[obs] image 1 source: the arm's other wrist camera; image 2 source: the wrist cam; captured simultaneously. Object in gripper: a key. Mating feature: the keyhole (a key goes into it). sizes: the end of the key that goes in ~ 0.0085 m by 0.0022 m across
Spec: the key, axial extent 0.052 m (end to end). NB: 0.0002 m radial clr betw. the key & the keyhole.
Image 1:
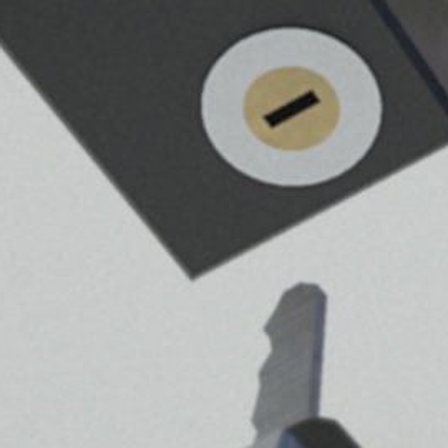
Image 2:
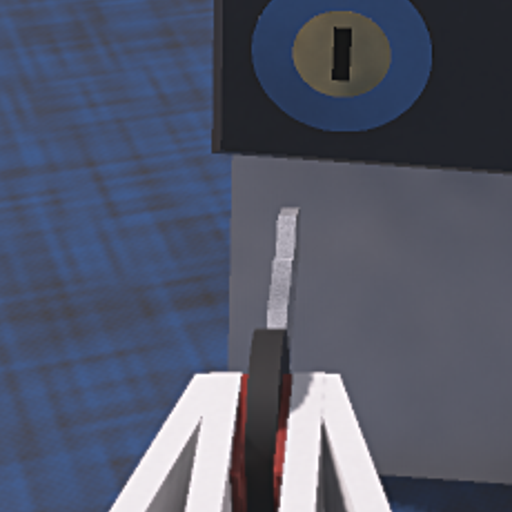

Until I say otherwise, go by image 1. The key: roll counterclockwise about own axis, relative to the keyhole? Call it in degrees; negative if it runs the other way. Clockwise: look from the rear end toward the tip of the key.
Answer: +4
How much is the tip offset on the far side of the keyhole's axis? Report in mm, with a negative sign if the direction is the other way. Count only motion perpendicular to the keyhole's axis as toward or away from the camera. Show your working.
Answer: Image 1: tip at [296, 292], keyhole at [291, 109]
Image 2: tip at [290, 216], keyhole at [341, 54]
Let g be the gap along the axis, d the offset away from image 1's camera, and s the offset to the right in image 1
s ≈ 2.3 mm
In image 1 it looks 23.5 mm out along the axis: 0.48 g + 0.88 d - 0.01 s = 23.5
In image 2 it looks 21.1 mm out along the axis: 0.48 g - 0.47 d + 0.74 s = 21.1
Solving: g = 43.4 mm, d = 3.1 mm
So: +3.1
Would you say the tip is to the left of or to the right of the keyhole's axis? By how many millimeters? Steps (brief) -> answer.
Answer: Tip at [296, 292], keyhole at [291, 109]
Gap along the axis ≈ 43.4 mm
Pushed straight in, it lands at [305, 127]
Its miss has a component of 15.3 px right
Scale that way ≈ 6.69 px/mm
Offset = 15.3 / 6.69 = 2.3 mm
So: Right, 2.3 mm
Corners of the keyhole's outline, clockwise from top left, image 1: [261, 116], [312, 88], [321, 101], [271, 129]
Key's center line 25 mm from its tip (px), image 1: [285, 411]
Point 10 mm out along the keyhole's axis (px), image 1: [289, 142]
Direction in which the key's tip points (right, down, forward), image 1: [0.00, -0.49, 0.87]
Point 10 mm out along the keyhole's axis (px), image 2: [337, 87]
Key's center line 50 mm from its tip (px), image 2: [263, 489]
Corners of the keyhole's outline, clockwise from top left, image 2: [334, 26], [352, 28], [349, 81], [331, 80]
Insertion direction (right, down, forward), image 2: [0.03, -0.49, 0.87]
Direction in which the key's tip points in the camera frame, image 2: [0.00, -0.49, 0.87]
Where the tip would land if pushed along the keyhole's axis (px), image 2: [316, 53]
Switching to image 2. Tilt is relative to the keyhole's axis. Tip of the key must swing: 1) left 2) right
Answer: 2
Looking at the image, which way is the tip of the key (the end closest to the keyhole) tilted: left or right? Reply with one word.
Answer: left
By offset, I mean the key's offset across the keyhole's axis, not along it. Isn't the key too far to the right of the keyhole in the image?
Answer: No
